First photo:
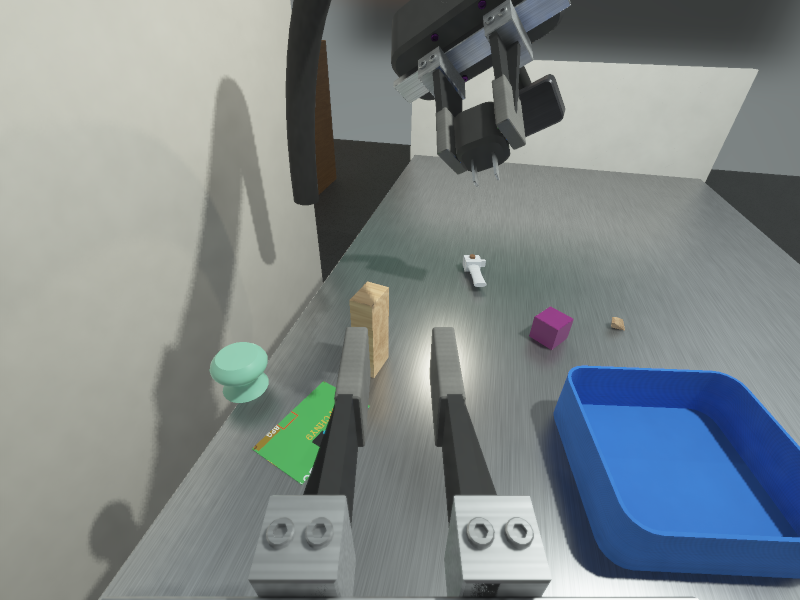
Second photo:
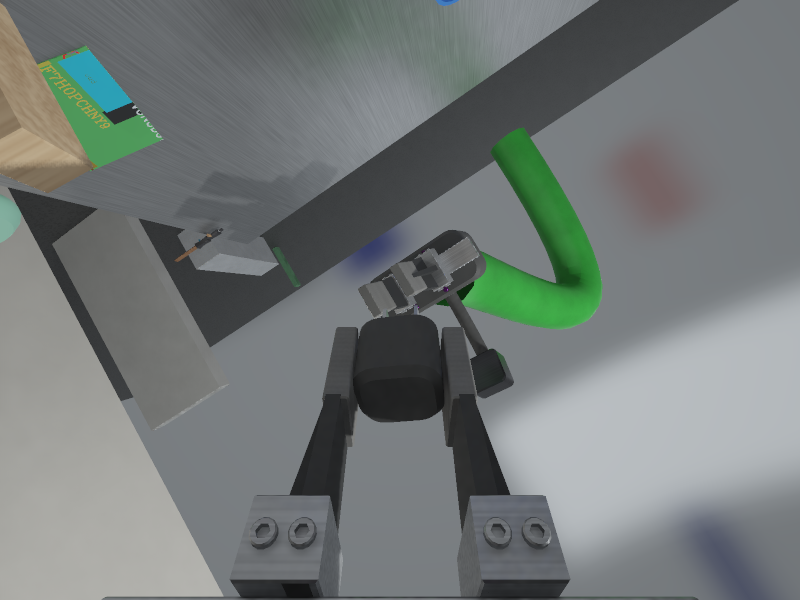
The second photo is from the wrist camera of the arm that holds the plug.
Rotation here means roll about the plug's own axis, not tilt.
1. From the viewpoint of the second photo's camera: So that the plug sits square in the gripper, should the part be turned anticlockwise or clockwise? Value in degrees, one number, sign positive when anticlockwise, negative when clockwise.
-9

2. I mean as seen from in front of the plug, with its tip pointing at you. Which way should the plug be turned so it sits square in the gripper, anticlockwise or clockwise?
Anticlockwise
